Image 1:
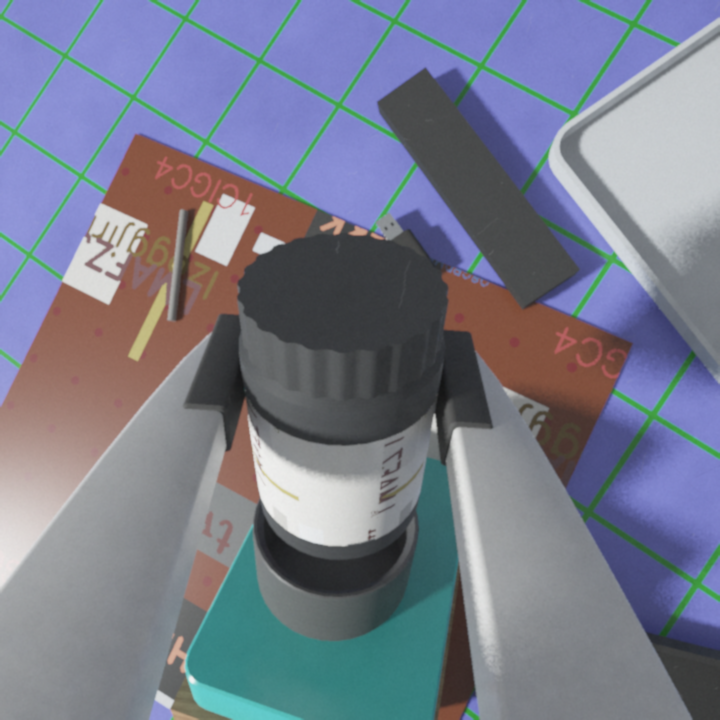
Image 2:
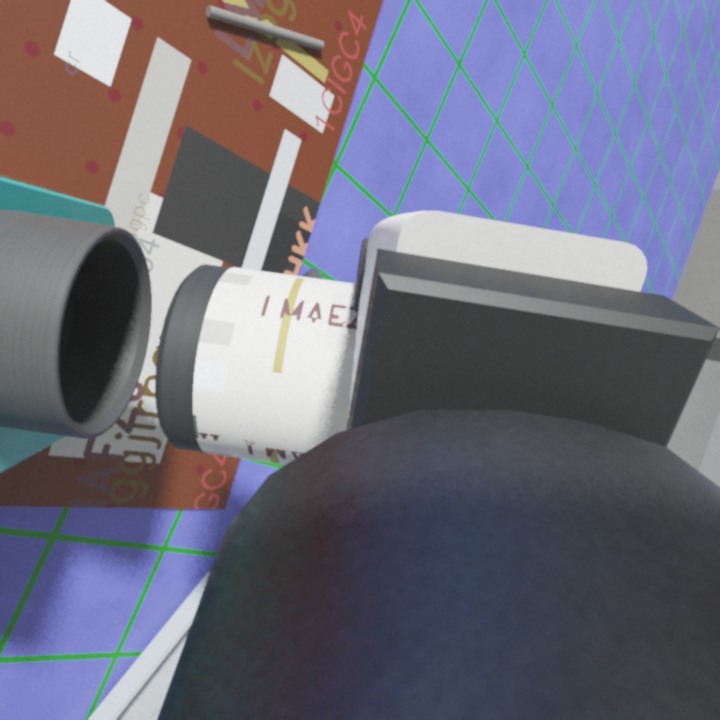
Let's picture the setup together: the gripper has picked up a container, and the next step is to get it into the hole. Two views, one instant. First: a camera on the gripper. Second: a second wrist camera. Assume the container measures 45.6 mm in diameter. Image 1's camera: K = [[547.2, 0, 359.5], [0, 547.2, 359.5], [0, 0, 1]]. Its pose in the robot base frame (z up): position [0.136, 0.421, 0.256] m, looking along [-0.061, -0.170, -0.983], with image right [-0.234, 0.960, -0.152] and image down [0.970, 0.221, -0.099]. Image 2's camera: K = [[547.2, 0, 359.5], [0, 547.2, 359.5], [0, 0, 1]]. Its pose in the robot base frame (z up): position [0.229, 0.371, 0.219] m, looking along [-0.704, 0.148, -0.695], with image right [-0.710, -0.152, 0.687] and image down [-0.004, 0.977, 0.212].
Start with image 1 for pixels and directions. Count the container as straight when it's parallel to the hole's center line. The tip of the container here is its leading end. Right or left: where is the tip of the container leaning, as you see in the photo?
right
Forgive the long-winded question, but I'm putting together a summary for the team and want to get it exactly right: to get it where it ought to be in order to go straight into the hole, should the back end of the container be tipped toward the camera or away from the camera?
Away
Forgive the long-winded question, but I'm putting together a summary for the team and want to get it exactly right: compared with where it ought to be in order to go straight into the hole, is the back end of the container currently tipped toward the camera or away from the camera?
Toward
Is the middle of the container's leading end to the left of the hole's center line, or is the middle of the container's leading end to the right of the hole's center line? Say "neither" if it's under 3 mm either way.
neither
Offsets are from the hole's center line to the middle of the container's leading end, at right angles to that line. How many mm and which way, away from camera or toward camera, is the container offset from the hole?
5.0 mm toward the camera.
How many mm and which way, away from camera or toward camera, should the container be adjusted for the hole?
5.0 mm away from the camera.
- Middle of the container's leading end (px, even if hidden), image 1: (340, 490)
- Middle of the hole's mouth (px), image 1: (336, 518)
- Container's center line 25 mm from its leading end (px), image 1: (341, 433)
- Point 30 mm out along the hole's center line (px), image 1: (340, 456)
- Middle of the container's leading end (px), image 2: (189, 355)
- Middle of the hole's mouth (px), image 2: (112, 334)
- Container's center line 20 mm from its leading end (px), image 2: (269, 366)
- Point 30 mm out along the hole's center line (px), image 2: (230, 351)
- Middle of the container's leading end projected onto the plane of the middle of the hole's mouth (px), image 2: (103, 342)
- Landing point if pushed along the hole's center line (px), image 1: (337, 531)
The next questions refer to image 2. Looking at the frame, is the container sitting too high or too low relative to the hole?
Too low
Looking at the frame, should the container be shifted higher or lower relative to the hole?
Higher
